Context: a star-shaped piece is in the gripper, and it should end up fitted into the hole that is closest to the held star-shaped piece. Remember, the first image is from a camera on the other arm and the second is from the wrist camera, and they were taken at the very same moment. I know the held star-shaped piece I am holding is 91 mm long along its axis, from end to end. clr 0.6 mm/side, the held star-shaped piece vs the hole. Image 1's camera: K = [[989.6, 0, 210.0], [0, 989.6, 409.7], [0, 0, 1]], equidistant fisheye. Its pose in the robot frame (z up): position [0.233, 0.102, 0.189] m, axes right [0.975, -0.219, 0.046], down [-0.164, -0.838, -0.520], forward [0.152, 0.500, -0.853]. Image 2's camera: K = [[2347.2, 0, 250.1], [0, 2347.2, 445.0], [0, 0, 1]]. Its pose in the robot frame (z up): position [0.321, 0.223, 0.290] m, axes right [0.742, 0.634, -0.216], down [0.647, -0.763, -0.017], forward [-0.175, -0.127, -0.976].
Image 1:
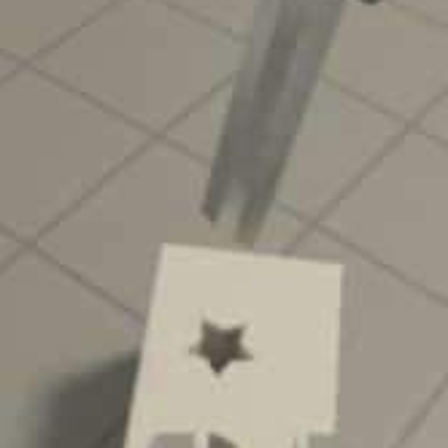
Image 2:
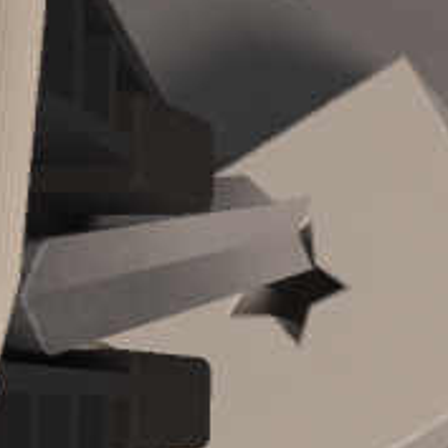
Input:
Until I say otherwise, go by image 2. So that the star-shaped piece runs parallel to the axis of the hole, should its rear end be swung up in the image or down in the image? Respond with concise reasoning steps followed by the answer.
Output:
Leading end at (264, 232)
50 mm back along its center line: (139, 260)
If it were straight, that would be at (130, 165)
The difference has a component of 94.6 px down in the image
At about 12.81 px/mm, that's 94.6 / 12.81 = 7.4 mm
Its rear end leans asin(7.4 / 50) = 9° that way, so its leading end points up in the image
So: up
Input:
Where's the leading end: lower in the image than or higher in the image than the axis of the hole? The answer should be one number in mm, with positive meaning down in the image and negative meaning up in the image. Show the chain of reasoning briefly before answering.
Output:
Leading end at (264, 232), hole at (283, 281)
Gap along the axis ≈ 28.9 mm
Pushed straight in, it lands at (319, 260)
Its miss has a component of 20.7 px up in the image
Scale that way ≈ 9.01 px/mm
Offset = 20.7 / 9.01 = 2.3 mm
So: -2.3
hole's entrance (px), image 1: (220, 345)
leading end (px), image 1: (232, 225)
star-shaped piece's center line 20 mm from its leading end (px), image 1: (257, 148)
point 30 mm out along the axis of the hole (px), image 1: (229, 241)
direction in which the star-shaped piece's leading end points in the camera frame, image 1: [-0.17, 0.44, 0.88]
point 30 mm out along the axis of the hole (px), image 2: (221, 255)
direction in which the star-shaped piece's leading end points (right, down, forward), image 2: [0.20, -0.13, 0.97]
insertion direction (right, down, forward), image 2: [0.22, 0.02, 0.98]
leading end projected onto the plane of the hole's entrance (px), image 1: (223, 325)
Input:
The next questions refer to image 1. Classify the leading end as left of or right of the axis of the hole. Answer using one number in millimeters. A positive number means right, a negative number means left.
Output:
+0.3
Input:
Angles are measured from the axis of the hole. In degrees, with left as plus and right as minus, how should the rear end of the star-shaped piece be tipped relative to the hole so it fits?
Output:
+8°
